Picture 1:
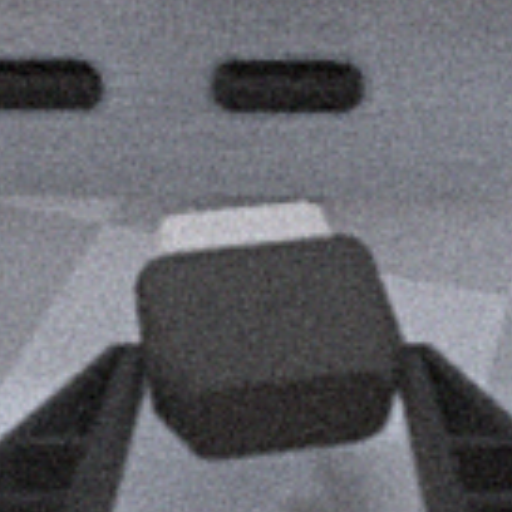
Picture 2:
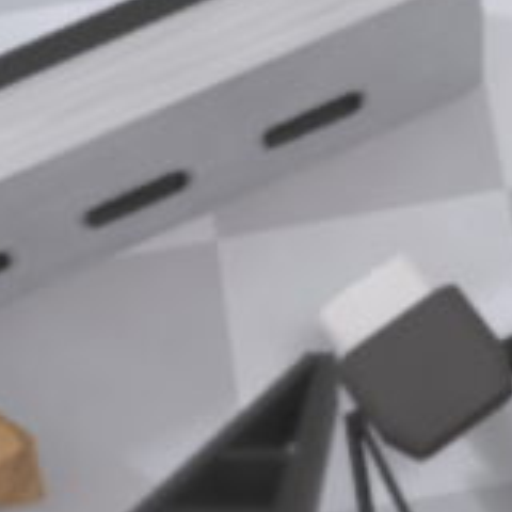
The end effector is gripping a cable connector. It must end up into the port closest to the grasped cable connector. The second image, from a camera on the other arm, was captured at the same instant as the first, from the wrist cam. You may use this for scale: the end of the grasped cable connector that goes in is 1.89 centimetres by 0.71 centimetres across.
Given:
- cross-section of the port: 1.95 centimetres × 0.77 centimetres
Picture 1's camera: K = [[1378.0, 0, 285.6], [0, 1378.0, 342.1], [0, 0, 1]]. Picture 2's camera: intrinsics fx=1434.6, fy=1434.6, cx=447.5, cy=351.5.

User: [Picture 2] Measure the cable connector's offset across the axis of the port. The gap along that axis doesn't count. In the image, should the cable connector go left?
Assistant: No
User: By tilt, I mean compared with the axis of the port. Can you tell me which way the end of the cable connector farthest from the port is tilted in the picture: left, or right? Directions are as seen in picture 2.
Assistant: Right
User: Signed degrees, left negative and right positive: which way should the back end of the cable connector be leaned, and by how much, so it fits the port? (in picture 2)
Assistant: -10°
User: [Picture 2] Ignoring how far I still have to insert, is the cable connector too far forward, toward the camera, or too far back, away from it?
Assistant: It's too far forward.
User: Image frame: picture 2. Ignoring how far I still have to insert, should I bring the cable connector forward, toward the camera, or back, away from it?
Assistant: I should bring it back.
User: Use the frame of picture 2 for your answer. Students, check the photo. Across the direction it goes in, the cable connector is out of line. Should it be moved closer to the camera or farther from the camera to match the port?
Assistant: Farther
